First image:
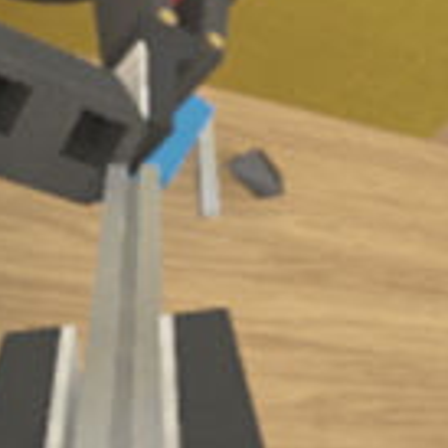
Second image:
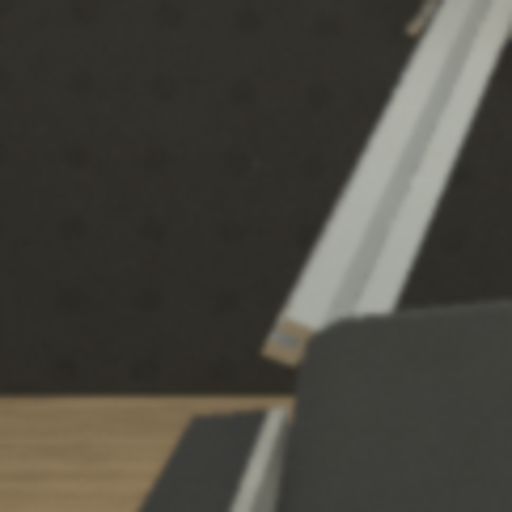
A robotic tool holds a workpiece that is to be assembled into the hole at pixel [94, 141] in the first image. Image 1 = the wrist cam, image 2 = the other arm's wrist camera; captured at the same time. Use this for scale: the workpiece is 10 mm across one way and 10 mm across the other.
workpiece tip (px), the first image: (133, 188)
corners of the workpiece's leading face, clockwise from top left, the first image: (108, 165), (158, 164), (158, 210), (108, 211)
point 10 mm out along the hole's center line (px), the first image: (104, 164)
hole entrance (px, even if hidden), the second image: (411, 346)
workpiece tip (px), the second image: (317, 352)
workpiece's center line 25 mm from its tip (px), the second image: (402, 167)
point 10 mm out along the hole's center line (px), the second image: (420, 256)
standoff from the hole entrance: 2.7 mm
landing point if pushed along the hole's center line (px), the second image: (312, 378)
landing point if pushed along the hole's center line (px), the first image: (130, 181)
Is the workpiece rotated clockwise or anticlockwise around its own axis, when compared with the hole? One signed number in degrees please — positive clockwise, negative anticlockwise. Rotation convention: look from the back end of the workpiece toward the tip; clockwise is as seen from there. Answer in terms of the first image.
-28
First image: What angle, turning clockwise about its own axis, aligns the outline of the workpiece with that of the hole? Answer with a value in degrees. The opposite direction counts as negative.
28
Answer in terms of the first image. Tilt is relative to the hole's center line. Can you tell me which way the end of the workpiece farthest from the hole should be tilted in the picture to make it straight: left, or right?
Right
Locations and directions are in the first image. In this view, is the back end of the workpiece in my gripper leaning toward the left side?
Yes
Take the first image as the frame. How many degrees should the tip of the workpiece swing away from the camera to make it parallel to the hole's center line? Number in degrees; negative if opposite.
-8
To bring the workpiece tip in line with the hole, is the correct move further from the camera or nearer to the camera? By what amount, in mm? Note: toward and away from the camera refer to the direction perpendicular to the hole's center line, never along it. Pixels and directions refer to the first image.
12.1 mm nearer
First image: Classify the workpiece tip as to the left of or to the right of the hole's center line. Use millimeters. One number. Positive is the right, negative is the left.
2.9
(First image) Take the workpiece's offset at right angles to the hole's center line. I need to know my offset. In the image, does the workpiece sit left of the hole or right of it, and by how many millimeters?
Right of it, 2.9 mm
